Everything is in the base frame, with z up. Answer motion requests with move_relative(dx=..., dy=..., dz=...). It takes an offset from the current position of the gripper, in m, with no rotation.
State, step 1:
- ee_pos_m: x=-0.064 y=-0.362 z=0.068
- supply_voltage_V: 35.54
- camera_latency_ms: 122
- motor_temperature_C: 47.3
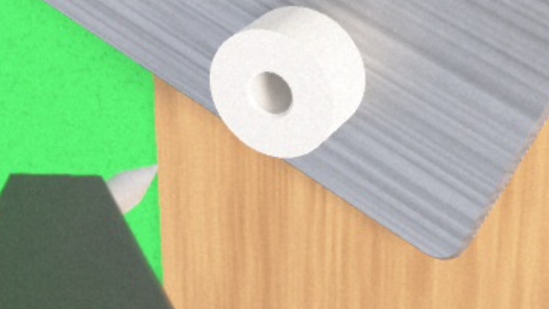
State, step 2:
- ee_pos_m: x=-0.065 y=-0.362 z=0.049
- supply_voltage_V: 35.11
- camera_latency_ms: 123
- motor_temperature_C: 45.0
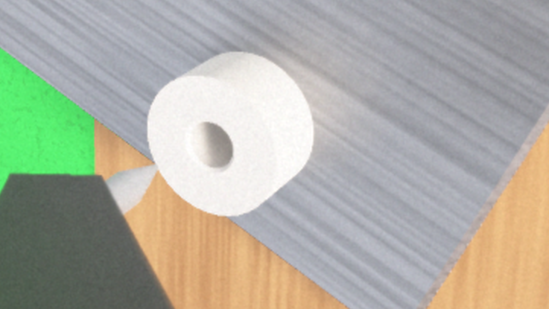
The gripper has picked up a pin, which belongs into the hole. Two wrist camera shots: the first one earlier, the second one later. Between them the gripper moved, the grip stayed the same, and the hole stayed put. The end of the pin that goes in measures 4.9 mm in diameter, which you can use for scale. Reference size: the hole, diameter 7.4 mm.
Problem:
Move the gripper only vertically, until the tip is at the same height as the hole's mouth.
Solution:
move_relative(dx=0.000, dy=0.000, dz=-0.014)
